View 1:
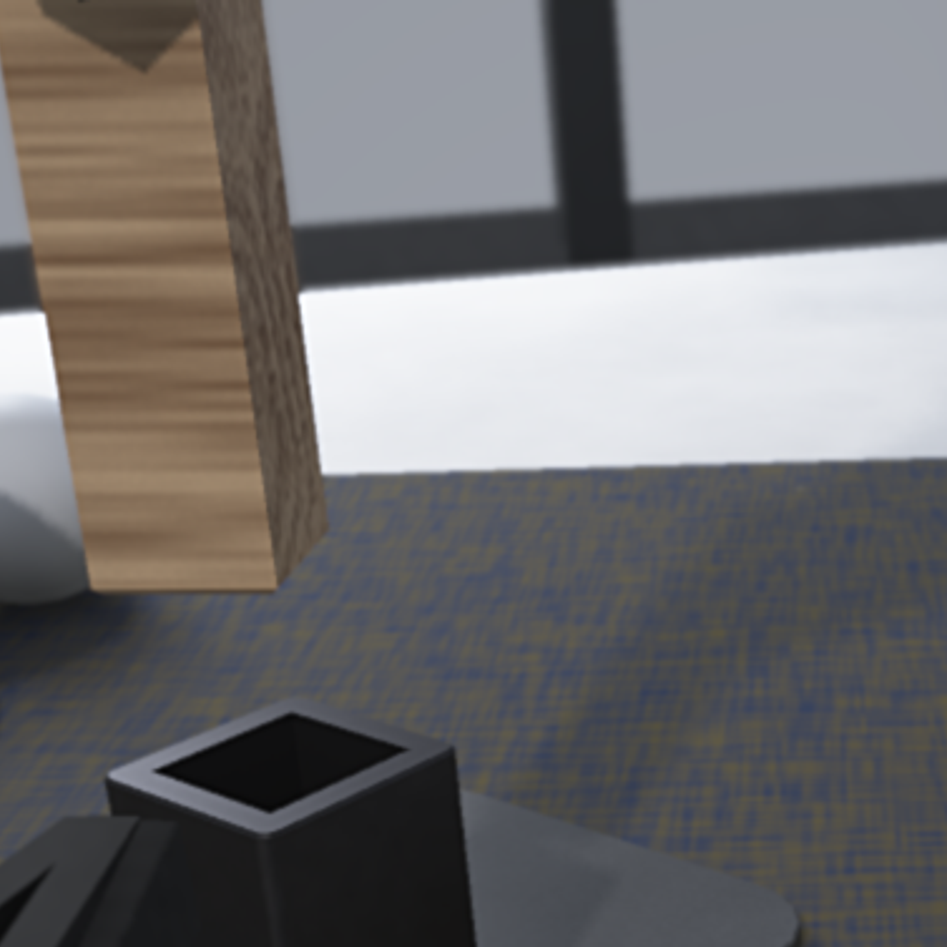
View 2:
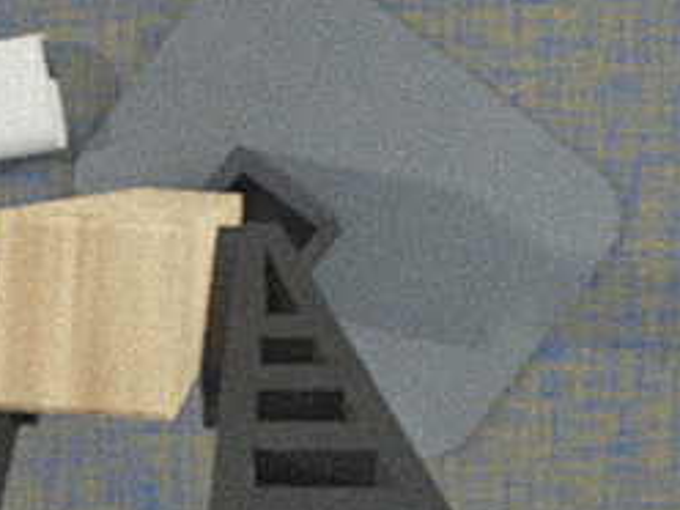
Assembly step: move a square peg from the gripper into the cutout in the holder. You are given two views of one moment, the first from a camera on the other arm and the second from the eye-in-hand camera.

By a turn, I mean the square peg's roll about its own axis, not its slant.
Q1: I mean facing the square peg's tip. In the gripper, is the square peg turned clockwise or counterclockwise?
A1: Counterclockwise
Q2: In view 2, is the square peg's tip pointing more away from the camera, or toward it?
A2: Away
